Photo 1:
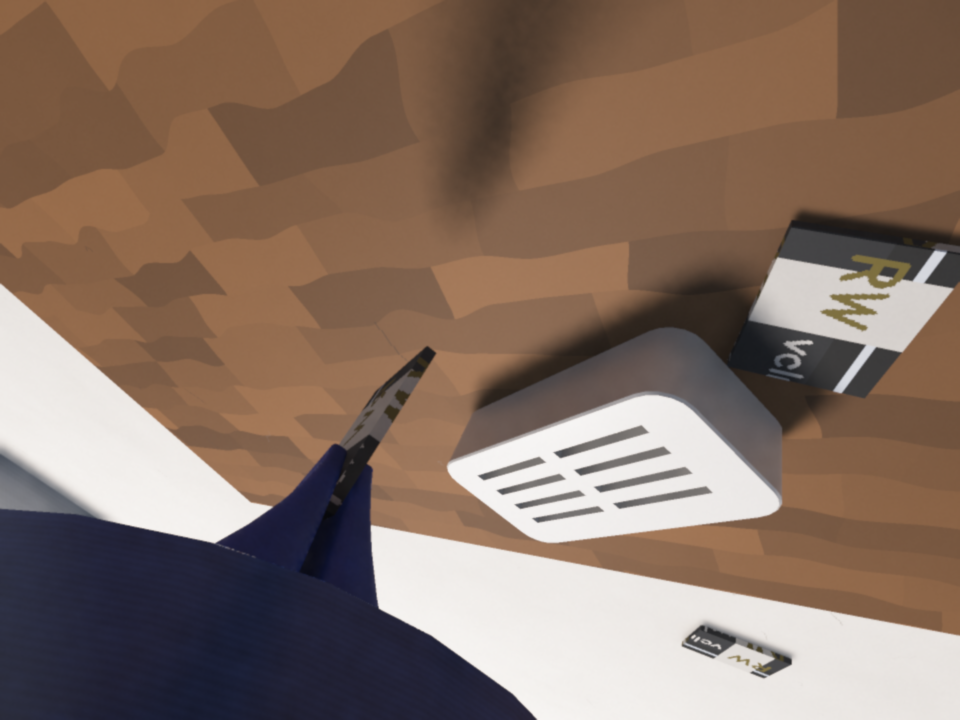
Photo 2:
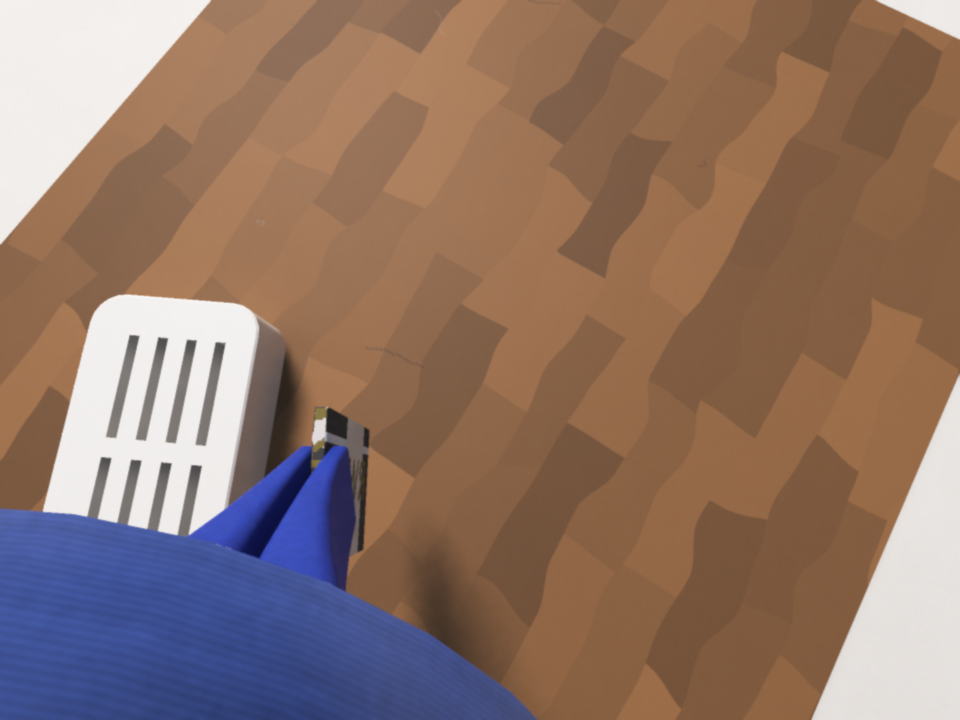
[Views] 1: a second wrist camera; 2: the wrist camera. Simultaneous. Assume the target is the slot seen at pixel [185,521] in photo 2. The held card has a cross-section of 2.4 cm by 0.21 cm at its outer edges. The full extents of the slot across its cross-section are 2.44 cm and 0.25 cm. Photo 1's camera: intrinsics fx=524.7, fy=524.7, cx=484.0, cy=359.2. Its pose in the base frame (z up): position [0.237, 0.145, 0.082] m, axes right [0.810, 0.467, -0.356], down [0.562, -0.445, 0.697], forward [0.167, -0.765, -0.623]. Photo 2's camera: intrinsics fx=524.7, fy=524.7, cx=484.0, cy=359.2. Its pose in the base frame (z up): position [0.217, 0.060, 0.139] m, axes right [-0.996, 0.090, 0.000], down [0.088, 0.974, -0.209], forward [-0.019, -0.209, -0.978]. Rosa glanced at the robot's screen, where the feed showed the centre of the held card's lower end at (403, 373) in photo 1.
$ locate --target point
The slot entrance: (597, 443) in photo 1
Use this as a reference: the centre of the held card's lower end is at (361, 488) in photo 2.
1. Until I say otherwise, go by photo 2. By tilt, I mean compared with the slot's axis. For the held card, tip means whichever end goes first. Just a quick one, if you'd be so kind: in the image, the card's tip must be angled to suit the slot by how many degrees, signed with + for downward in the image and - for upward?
-2°
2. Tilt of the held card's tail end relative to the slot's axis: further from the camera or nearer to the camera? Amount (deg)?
Nearer, 1°
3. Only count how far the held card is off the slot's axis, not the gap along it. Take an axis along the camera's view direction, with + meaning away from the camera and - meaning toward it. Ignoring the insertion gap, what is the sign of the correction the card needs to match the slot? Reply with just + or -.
+
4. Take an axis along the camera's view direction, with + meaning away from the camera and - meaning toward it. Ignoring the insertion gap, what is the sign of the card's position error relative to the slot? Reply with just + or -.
-
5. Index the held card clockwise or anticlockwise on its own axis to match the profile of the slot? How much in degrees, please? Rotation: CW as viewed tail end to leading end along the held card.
Clockwise, 5°
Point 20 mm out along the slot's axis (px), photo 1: (573, 529)
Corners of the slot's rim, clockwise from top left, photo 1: (552, 452), (641, 424), (649, 432), (560, 458)
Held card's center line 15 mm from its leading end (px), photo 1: (362, 435)
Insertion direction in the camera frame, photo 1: [0.36, -0.70, 0.62]
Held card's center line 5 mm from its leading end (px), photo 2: (356, 488)
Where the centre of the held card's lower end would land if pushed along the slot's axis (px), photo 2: (371, 486)
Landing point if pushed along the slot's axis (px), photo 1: (425, 338)
